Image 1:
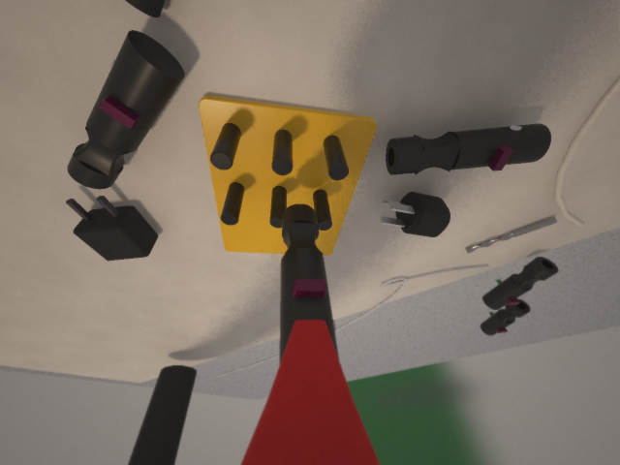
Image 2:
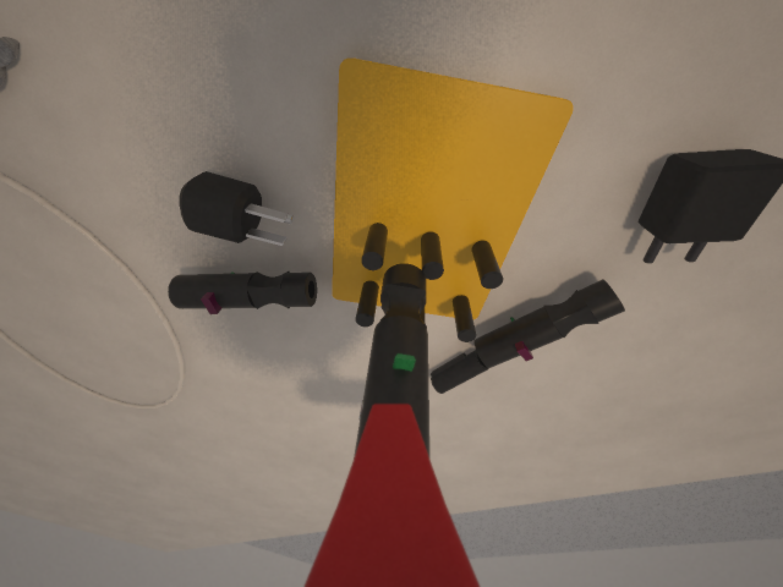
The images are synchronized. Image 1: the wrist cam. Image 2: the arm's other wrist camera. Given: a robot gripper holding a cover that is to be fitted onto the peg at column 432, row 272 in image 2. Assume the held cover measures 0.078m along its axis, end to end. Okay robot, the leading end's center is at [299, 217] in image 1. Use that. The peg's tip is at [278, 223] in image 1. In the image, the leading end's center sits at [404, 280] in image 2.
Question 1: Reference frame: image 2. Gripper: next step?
Tilt the cover's back end 3 degrees to the near side, pivoting on its leading end. Shift the cover 12.6 mm right and 3.9 mm to the near side. Then slide it straight on.
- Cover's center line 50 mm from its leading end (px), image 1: [304, 296]
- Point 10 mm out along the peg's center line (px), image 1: [277, 236]
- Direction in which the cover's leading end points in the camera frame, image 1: [-0.08, -0.70, 0.71]
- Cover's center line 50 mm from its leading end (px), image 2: [397, 376]
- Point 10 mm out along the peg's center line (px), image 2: [433, 285]
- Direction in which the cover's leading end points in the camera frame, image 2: [0.08, -0.66, 0.74]
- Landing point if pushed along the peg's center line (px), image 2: [404, 279]
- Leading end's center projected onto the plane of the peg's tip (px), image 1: [299, 216]
